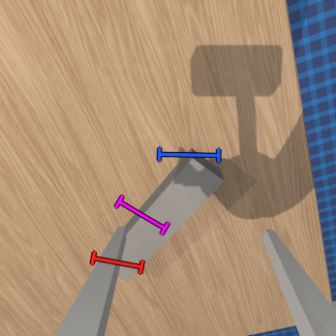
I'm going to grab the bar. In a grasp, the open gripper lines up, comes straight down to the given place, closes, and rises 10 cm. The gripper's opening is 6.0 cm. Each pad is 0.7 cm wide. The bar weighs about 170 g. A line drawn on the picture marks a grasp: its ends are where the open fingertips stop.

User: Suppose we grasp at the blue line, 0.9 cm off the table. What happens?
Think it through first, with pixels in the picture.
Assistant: Open fingertips: (159, 154) and (218, 155)
Way in: clear.
The fingers overlap it by 1.7 cm from their tips.
They meet a corner or a slope.
That's too steep for friction to hold.
Answer: It slips out as the fingers close.
